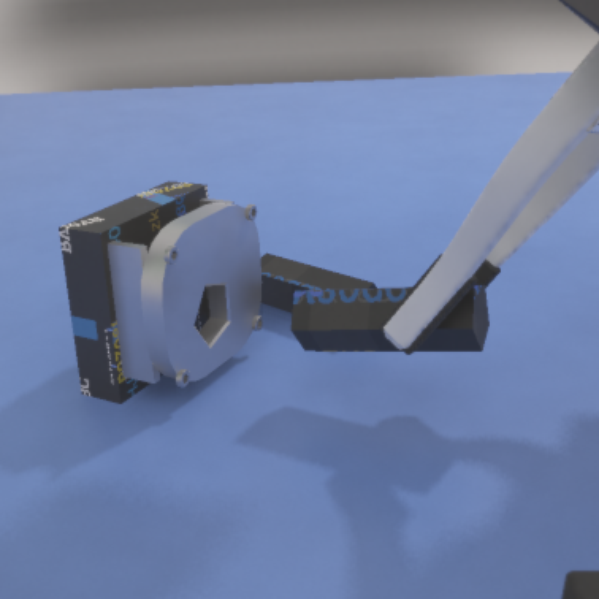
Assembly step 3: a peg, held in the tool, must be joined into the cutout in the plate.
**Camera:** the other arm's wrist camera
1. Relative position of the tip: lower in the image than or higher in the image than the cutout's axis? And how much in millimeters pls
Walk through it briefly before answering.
Tip at (303, 317), cutout at (214, 312)
Gap along the axis ≈ 30.5 mm
Pushed straight in, it lands at (217, 302)
Its miss has a component of 10.4 px up in the image
Scale that way ≈ 3.18 px/mm
Offset = 10.4 / 3.18 = 3.3 mm
Answer: 3.3 mm higher
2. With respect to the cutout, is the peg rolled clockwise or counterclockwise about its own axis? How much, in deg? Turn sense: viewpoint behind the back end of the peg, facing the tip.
1° clockwise
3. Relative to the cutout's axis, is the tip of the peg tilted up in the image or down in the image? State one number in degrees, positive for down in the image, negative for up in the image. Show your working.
Tip at (303, 317)
50 mm back along its center line: (471, 315)
If it were straight, that would be at (467, 346)
The difference has a component of 31.3 px up in the image
At about 3.68 px/mm, that's 31.3 / 3.68 = 8.5 mm
Its back end leans asin(8.5 / 50) = 10° that way, so its tip points down in the image
Answer: 10
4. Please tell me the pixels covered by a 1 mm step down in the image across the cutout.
3.2
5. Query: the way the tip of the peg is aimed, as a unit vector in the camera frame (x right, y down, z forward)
[-0.88, 0.03, 0.47]
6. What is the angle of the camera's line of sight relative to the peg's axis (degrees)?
66
